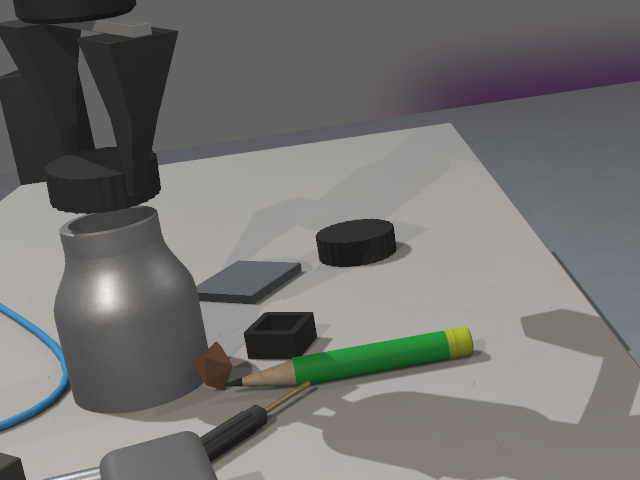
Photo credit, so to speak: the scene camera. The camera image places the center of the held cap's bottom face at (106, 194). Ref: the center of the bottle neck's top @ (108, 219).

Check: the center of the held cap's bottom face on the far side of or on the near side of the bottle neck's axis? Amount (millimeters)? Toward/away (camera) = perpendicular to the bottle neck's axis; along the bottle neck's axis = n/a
Hard to tell from this view: probably between 10.0 mm to the near side and 1.0 mm to the far side. I'd look again from closer, or from another side.
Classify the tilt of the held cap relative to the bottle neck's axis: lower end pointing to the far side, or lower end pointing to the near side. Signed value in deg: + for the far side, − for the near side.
6.1
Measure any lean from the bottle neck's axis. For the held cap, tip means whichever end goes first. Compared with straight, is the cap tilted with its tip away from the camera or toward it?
It's tilted with its tip away from the camera.
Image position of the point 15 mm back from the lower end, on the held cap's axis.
(102, 168)
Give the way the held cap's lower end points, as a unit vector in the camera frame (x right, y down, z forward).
[0.06, 0.93, 0.36]
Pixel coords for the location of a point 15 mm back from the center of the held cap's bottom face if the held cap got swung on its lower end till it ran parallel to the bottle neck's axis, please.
(100, 168)
